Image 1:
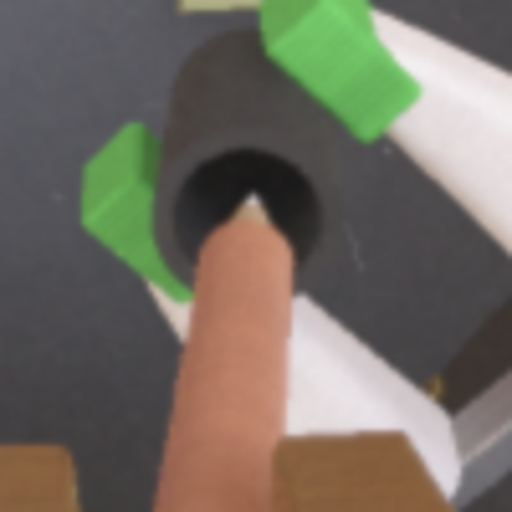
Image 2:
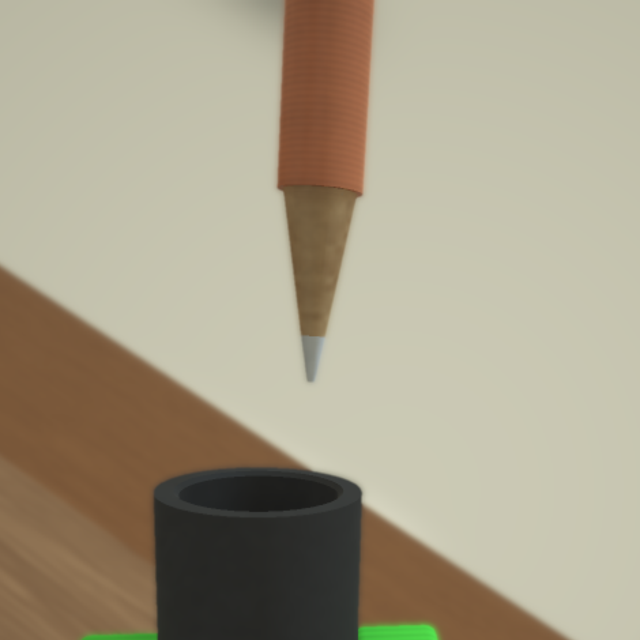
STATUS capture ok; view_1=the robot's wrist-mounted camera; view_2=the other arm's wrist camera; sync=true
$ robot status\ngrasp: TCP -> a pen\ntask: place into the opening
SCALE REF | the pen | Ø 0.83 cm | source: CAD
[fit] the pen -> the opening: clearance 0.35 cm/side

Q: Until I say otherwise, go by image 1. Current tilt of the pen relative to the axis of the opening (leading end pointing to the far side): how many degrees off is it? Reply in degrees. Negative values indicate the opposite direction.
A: 4
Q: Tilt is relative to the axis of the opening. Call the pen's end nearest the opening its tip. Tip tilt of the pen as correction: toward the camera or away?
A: As correction, the tip should be tilted 4° toward the camera.
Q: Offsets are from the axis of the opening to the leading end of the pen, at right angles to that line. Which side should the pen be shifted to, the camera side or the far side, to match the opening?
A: The far side, 6 mm.
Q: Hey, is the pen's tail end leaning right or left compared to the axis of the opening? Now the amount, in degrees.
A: 1 deg left
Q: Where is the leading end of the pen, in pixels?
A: (252, 201)
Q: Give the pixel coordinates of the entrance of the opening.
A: (246, 220)
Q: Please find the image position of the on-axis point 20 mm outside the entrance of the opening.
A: (242, 301)
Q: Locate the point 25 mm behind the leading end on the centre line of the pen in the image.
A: (243, 292)
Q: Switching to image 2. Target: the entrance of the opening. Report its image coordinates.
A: (259, 489)
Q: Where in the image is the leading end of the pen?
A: (310, 382)
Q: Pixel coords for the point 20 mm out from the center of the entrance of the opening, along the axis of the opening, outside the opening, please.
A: (259, 278)
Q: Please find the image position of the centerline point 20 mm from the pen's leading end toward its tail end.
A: (321, 172)
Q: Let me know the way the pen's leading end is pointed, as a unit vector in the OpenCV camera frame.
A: [-0.07, 0.98, 0.19]
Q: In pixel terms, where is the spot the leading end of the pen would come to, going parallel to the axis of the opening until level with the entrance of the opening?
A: (309, 480)
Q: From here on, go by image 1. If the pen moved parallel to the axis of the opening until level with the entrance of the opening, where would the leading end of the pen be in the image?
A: (254, 165)
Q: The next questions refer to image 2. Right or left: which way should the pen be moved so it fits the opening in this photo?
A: left
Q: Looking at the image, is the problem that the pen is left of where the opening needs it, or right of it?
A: It's right of it.
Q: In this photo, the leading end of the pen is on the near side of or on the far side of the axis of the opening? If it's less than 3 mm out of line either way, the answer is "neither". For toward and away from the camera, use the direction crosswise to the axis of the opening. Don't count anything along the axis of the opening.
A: Far side
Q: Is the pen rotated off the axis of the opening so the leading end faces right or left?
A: Left
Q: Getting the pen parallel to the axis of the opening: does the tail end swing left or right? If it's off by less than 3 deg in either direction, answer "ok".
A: ok
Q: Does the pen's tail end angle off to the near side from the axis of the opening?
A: No
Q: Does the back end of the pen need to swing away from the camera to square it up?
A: No
